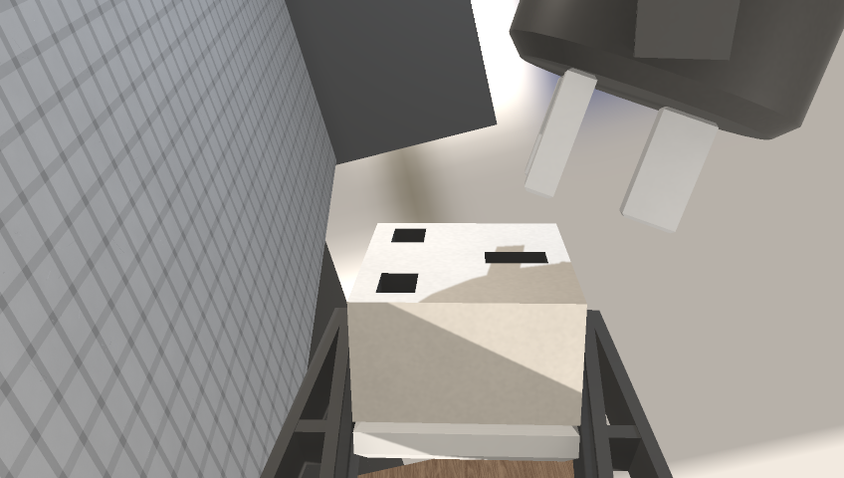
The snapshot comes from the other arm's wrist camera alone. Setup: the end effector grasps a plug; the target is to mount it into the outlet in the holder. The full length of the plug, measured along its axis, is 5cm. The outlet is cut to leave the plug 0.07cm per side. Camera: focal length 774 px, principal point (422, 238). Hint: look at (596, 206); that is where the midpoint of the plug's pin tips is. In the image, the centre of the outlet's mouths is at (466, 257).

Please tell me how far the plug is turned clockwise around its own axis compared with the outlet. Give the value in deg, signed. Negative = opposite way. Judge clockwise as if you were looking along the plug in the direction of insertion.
6
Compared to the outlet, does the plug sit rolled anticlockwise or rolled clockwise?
clockwise
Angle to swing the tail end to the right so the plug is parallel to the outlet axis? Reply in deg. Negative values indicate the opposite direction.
-19
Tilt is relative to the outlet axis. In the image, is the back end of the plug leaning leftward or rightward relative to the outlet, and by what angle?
Rightward, 19°
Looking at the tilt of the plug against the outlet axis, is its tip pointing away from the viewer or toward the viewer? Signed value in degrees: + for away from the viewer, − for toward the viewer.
-8
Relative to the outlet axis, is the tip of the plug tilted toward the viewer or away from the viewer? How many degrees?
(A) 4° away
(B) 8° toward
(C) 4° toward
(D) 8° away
B
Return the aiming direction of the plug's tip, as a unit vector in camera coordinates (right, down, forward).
[-0.32, 0.93, 0.20]
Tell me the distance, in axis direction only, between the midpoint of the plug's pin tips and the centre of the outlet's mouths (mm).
8 mm
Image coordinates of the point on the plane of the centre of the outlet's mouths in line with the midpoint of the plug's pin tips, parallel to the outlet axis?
(594, 256)
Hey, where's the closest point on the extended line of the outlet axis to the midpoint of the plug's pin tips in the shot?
(466, 207)
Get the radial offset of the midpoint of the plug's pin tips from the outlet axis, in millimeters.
19 mm
